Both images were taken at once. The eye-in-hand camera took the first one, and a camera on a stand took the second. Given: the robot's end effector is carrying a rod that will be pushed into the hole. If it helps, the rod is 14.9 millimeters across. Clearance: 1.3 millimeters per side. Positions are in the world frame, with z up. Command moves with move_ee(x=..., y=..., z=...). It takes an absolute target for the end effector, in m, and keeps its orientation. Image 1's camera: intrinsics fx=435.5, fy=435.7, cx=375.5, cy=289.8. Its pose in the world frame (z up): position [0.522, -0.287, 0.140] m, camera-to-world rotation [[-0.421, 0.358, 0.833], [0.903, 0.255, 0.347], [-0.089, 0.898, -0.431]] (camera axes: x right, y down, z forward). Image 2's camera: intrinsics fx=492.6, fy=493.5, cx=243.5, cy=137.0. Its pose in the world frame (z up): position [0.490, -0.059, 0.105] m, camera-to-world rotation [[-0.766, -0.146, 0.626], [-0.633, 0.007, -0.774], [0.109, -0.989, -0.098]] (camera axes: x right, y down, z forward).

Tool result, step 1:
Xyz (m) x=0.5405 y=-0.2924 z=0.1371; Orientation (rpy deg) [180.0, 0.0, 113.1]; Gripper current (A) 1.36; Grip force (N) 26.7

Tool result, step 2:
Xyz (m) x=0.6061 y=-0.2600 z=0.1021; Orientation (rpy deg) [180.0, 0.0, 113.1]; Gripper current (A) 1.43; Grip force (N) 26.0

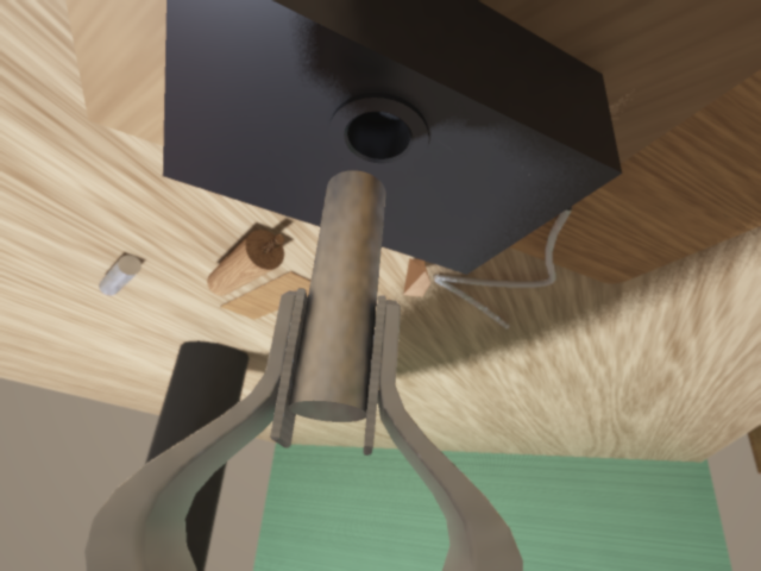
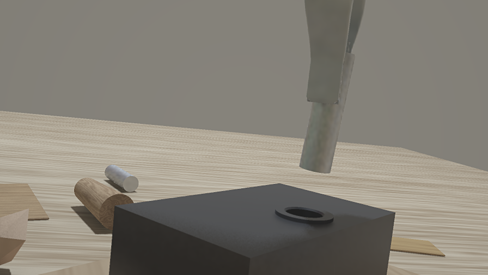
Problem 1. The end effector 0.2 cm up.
move_ee(x=0.6061, y=-0.2600, z=0.1041)
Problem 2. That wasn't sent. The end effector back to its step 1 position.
move_ee(x=0.5405, y=-0.2924, z=0.1371)
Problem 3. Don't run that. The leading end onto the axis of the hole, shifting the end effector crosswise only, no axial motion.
move_ee(x=0.6062, y=-0.2557, z=0.1021)
